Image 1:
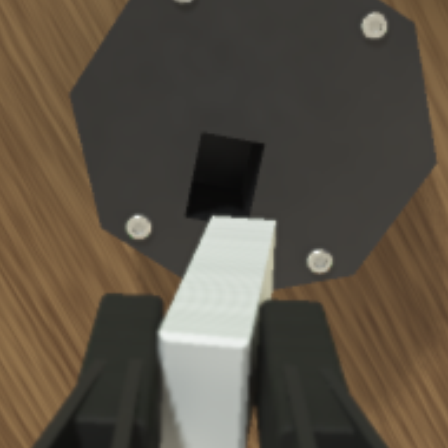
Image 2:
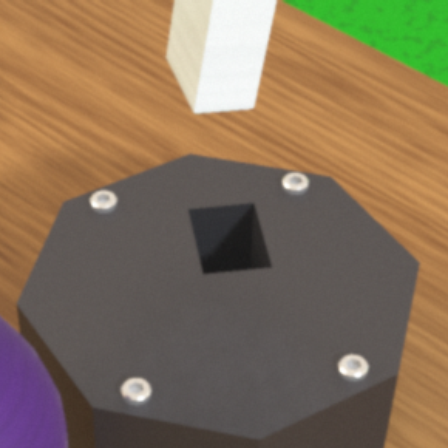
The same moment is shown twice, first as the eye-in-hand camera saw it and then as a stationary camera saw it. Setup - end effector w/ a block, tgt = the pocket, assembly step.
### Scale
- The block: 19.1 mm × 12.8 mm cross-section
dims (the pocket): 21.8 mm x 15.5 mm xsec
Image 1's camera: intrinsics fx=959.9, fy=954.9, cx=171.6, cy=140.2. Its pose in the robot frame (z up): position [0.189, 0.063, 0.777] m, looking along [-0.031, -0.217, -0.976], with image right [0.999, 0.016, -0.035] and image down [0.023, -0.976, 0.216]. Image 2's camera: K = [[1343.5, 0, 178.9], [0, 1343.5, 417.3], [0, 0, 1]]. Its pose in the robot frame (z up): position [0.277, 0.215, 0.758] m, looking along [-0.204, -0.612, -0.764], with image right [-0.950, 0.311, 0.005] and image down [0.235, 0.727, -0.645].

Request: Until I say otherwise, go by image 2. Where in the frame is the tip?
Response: (208, 85)
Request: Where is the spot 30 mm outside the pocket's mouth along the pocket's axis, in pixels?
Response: (234, 129)
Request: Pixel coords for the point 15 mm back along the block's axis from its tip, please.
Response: (219, 22)
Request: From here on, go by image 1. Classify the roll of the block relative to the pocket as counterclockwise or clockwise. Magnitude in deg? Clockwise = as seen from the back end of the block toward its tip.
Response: counterclockwise, 9 degrees
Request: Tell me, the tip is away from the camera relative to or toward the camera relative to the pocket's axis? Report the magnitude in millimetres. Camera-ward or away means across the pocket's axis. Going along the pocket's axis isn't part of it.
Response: away, 8 mm
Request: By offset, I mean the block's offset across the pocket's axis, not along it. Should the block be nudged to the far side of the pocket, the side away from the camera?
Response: No
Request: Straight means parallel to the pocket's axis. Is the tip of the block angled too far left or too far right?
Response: Too far right
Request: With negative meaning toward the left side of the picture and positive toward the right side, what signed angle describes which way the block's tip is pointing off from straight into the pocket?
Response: +7°
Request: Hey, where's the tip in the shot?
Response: (242, 261)
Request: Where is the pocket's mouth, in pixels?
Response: (224, 180)
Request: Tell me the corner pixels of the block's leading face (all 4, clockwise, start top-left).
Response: (216, 219), (271, 223), (267, 304), (213, 299)
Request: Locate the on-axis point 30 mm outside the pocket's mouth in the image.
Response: (227, 217)
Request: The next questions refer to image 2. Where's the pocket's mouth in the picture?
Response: (229, 237)
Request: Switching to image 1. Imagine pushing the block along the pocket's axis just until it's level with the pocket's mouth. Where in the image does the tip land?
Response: (236, 211)
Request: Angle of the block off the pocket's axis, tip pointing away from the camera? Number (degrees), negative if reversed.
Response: +2
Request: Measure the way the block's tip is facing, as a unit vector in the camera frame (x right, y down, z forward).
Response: [0.16, -0.19, 0.97]
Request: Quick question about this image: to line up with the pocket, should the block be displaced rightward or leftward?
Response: It should be displaced leftward.
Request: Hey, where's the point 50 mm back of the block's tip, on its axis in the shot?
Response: (212, 361)
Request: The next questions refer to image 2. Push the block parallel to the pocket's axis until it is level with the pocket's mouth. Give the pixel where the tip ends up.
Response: (205, 219)
